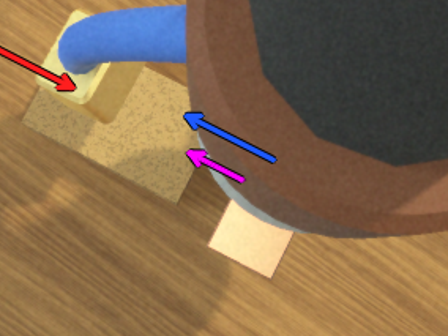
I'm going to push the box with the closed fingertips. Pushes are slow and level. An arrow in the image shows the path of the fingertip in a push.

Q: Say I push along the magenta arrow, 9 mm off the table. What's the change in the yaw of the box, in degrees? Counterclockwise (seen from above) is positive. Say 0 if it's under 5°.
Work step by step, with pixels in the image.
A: The push goes from [242, 179] to [190, 153].
In the image, it goes mostly left.
The center of mass is at [125, 119].
The push's line passes through the center of mass.
Pushing left, through the center of mass, slides it with almost no turn.
Answer: 0
